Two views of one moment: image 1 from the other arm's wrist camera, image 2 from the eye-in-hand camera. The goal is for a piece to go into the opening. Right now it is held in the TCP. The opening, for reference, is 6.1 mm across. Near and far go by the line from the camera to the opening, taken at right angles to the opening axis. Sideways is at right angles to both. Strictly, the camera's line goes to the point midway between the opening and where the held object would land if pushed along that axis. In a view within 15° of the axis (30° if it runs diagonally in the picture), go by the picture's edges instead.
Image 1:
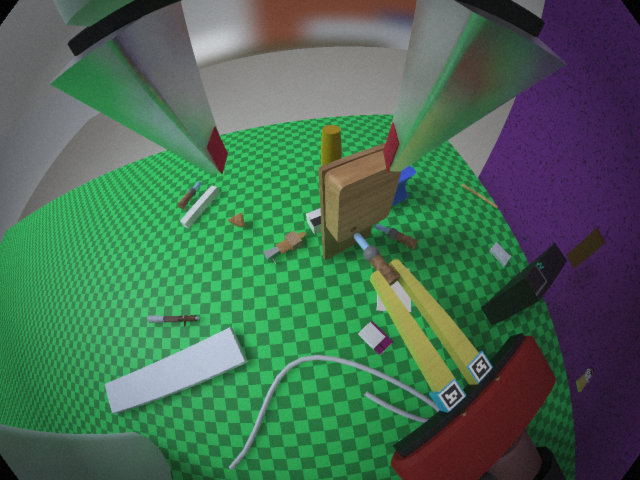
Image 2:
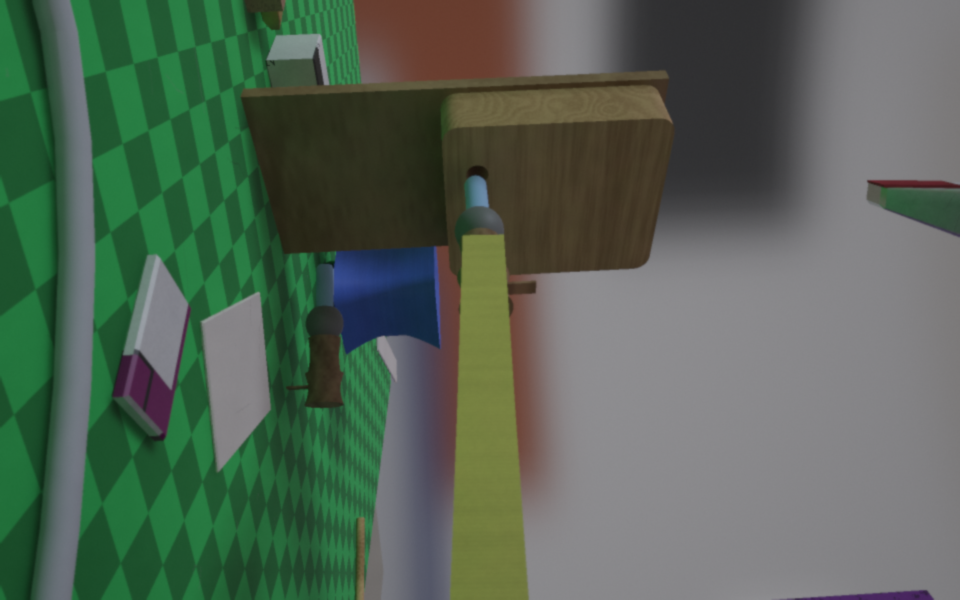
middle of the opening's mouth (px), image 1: [353, 229]
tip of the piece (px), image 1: [356, 234]
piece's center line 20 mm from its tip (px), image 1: [371, 253]
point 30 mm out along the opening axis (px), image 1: [376, 257]
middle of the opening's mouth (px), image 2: [477, 174]
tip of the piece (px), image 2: [475, 182]
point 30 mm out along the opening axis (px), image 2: [483, 246]
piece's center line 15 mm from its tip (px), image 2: [478, 217]
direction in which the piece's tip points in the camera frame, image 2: [-0.06, -0.71, 0.70]
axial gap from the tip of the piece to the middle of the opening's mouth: 0.005 m
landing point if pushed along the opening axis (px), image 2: [474, 172]
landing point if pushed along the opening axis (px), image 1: [352, 230]
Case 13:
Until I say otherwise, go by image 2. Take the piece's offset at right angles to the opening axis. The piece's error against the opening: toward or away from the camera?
Toward
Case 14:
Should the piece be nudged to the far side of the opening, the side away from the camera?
Yes
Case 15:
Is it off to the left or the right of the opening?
left
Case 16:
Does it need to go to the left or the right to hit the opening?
right
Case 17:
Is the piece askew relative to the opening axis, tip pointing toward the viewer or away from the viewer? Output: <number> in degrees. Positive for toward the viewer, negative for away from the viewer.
0
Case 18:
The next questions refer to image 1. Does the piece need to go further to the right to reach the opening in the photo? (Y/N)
Y
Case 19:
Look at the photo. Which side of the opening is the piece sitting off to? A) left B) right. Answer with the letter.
A
